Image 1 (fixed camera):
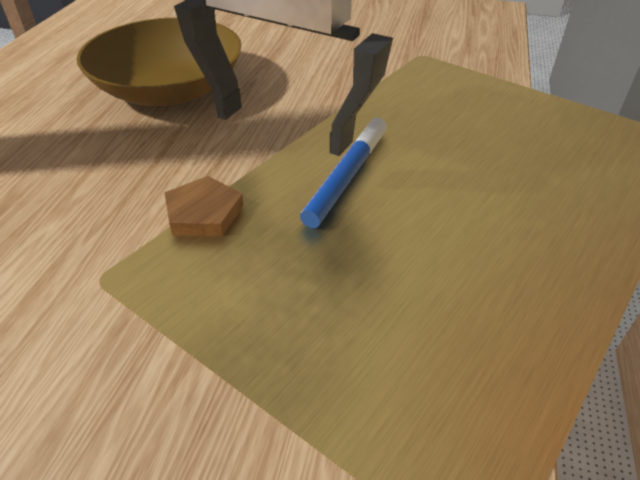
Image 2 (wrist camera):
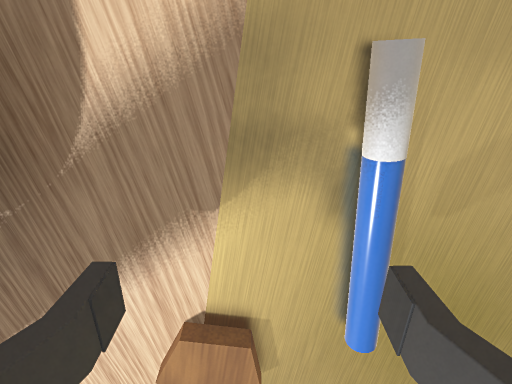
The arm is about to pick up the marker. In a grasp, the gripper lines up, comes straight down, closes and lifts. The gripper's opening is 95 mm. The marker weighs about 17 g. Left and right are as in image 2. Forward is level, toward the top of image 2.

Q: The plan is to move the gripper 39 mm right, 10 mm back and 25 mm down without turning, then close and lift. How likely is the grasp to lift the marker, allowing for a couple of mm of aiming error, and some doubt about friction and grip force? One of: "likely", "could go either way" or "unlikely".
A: could go either way
